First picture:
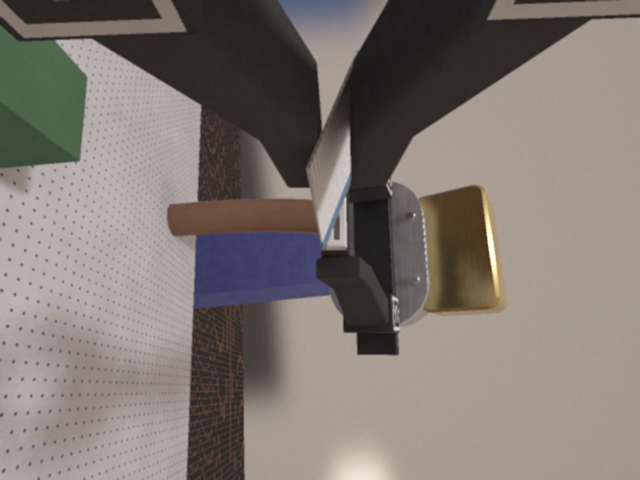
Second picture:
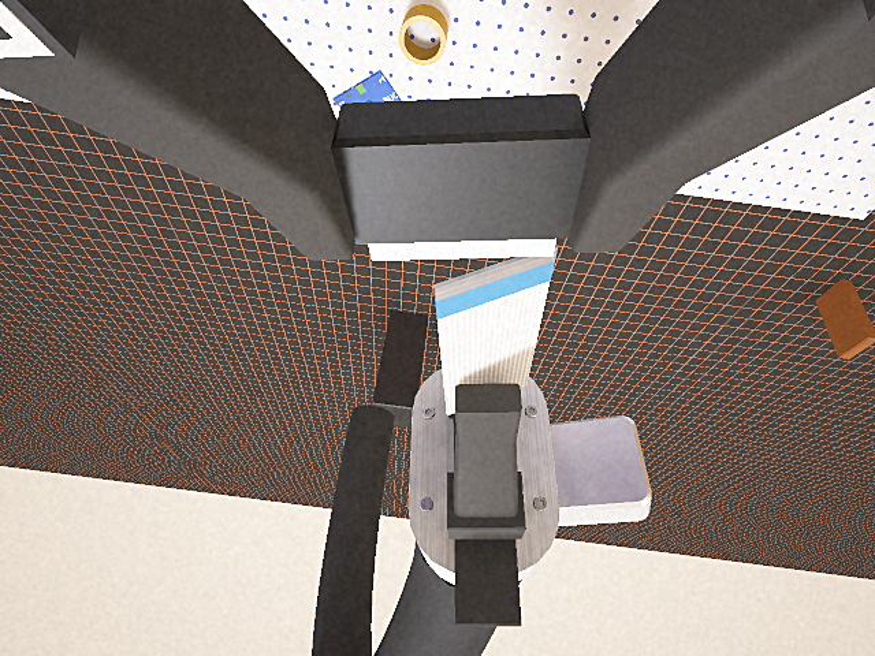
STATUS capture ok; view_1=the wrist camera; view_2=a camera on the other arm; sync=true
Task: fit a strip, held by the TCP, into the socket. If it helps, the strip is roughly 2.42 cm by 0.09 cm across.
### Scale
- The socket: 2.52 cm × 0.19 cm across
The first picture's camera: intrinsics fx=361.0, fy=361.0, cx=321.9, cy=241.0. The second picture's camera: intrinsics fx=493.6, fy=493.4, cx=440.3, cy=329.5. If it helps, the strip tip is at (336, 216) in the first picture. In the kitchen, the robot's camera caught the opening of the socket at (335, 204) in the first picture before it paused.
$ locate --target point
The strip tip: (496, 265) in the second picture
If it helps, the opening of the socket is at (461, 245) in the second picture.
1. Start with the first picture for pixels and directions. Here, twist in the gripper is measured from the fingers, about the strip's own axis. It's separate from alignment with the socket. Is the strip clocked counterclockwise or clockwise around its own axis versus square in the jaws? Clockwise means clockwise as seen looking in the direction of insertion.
Clockwise
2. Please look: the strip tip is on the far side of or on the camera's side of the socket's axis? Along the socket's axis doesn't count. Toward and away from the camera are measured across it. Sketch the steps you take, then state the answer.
The first picture: leading end at (336, 216), socket at (335, 204)
The second picture: leading end at (496, 265), socket at (461, 245)
Let g be the gap along the axis, d the offset away from the first picture's camera, and s the offset to the right in the first picture
s ≈ 0.7 mm
In the first picture it looks -3.9 mm out along the axis: 0.35 g + 0.94 d - 0.01 s = -3.9
In the second picture it looks 3.8 mm out along the axis: 0.71 g + 0.1 d + 0.7 s = 3.8
Solving: g = 5.5 mm, d = -6.2 mm
=> Camera's side
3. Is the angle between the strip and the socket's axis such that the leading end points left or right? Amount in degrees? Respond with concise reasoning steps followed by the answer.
Leading end at (336, 216)
50 mm back along its center line: (334, 133)
If it were straight, that would be at (348, 133)
The difference has a component of 13.7 px left
At about 5.22 px/mm, that's 13.7 / 5.22 = 2.6 mm
Its rear end leans asin(2.6 / 50) = 3° that way, so its leading end points right
=> 3° right
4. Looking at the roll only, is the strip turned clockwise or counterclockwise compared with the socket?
Clockwise
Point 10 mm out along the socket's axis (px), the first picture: (337, 193)
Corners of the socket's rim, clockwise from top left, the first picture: (332, 170), (338, 170), (339, 239), (333, 239)
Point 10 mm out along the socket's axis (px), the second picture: (462, 283)
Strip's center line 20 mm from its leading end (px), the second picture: (492, 325)
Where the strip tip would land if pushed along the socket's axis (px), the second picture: (498, 243)
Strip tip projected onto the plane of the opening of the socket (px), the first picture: (335, 221)
